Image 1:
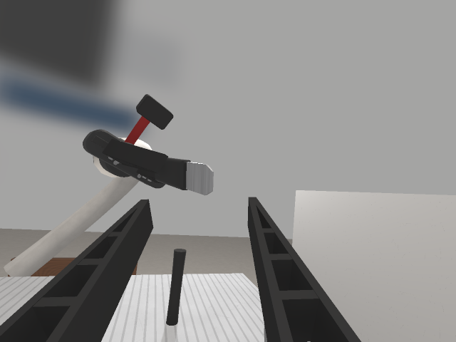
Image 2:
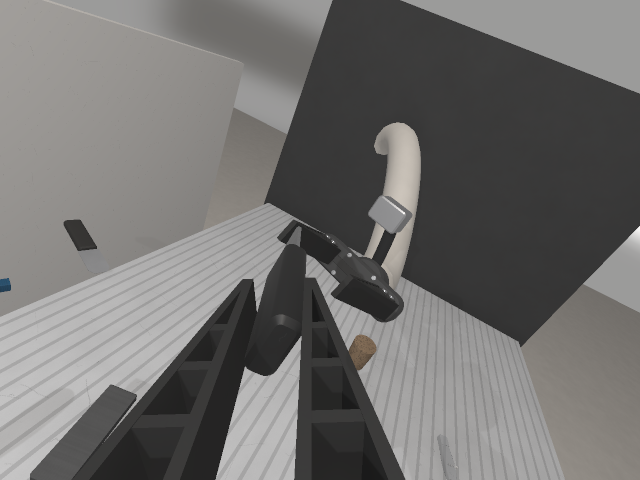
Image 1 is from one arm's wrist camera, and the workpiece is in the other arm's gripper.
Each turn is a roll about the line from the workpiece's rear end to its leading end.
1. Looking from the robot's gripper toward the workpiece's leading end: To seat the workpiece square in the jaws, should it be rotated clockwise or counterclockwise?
counterclockwise
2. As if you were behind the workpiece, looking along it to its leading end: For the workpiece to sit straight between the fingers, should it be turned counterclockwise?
yes
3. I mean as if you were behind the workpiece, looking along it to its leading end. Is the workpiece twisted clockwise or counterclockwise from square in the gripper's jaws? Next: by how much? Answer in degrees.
clockwise, 32 degrees
